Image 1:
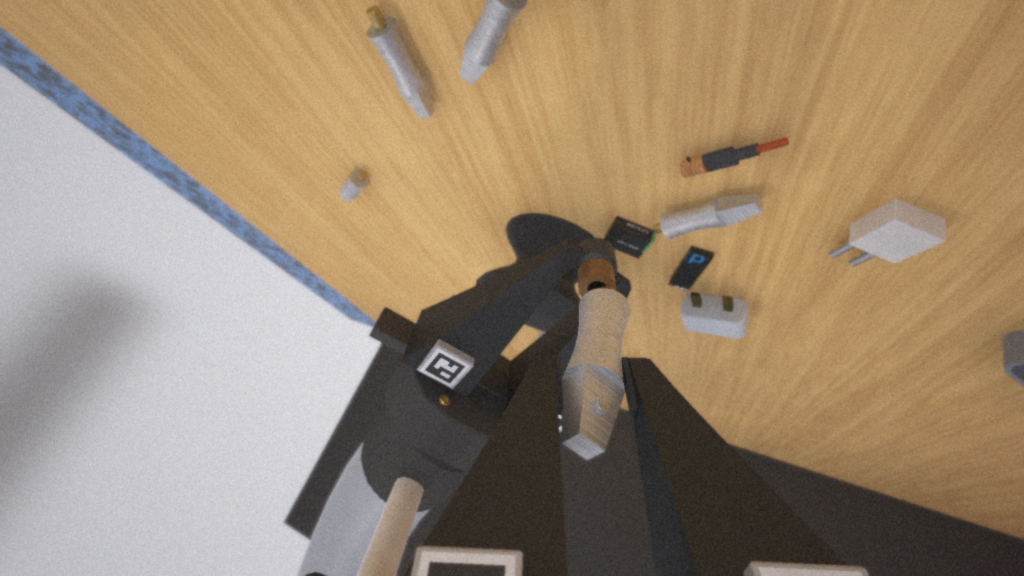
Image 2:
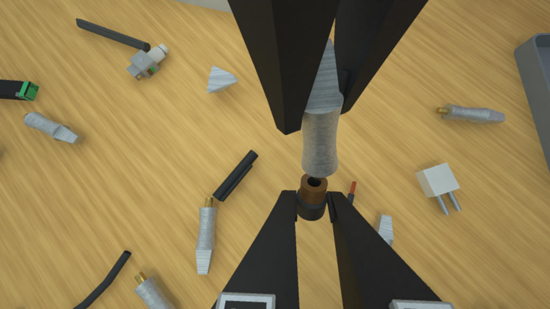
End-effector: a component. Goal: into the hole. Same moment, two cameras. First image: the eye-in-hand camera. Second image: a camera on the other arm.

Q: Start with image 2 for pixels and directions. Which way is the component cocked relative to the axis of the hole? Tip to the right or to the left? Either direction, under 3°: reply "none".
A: Right
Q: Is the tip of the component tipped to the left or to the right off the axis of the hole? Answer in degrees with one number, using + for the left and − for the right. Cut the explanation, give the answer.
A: -6
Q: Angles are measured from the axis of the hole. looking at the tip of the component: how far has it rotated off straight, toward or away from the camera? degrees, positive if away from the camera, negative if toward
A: +6°
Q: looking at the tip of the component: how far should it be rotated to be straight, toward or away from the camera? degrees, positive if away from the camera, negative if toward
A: -6°
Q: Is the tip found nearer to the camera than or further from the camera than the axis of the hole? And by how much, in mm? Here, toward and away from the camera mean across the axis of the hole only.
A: 2.4 mm further
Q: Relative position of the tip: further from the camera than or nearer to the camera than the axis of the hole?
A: Further
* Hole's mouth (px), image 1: (597, 289)
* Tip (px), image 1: (606, 293)
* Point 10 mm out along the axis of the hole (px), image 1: (598, 306)
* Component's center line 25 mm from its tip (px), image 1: (599, 340)
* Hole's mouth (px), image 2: (314, 181)
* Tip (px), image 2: (319, 175)
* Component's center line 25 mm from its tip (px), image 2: (319, 138)
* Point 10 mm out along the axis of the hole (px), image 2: (316, 167)
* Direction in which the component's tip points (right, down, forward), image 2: [0.14, 0.68, 0.72]
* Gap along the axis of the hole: 2.5 mm
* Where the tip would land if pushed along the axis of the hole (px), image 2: (319, 178)
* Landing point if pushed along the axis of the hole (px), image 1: (606, 289)
